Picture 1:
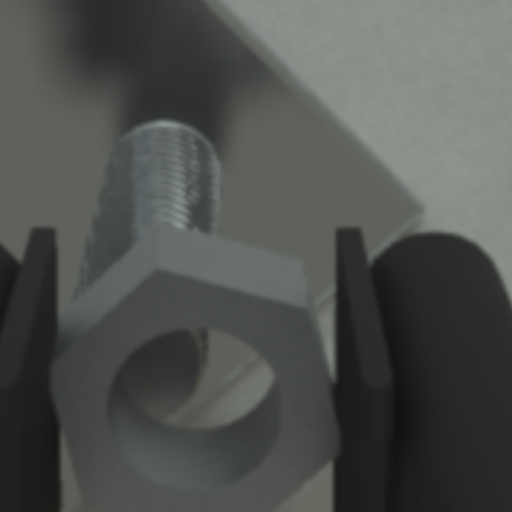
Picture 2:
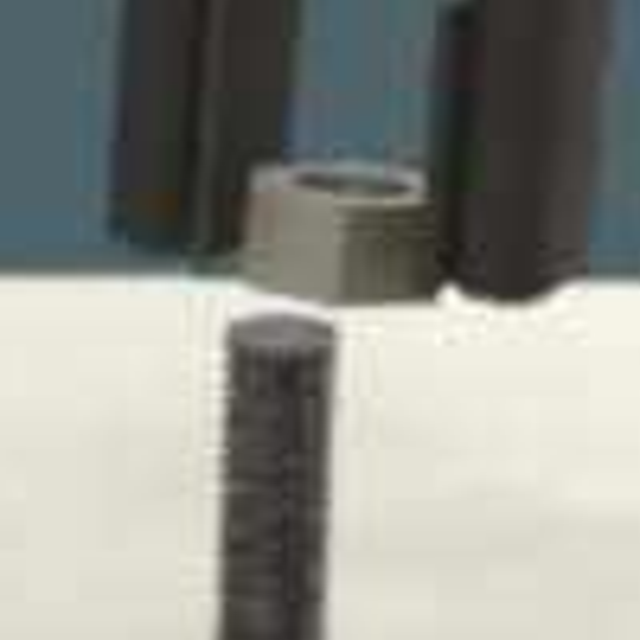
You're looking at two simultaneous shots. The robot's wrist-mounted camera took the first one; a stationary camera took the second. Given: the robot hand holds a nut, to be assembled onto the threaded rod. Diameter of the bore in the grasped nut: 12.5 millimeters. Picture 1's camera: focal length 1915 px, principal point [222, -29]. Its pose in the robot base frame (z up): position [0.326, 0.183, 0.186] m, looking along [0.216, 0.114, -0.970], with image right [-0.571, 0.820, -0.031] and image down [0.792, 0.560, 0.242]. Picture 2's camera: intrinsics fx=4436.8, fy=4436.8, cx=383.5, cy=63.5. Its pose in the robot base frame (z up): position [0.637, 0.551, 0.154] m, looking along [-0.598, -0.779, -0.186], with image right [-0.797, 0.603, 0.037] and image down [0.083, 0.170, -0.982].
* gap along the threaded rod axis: 4 mm
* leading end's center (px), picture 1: [196, 353]
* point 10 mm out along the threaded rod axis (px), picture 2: [285, 227]
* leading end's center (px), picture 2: [344, 286]
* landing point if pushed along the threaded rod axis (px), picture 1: [199, 330]
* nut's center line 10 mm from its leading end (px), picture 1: [195, 409]
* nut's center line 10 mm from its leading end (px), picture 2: [352, 186]

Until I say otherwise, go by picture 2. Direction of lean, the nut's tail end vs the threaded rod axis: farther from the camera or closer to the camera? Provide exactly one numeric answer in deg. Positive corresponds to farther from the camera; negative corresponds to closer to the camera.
2

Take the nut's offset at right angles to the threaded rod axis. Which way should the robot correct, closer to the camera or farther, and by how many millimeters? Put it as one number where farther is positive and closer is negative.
-1 mm

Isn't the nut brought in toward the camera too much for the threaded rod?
No
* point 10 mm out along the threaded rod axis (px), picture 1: [121, 421]
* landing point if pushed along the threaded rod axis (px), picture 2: [343, 327]

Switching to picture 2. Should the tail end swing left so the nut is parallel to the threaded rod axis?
yes
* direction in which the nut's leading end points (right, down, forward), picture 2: [-0.08, 0.98, 0.16]
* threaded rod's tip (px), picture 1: [131, 362]
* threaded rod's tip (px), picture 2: [282, 327]

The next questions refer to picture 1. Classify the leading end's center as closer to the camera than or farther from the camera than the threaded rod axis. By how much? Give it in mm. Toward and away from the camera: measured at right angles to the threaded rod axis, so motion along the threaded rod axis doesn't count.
3 mm closer

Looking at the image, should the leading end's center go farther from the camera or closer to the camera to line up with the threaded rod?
farther

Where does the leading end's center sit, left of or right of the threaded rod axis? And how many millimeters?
5 mm right

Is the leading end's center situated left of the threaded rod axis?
no

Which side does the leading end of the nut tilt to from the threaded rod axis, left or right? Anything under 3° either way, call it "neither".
neither
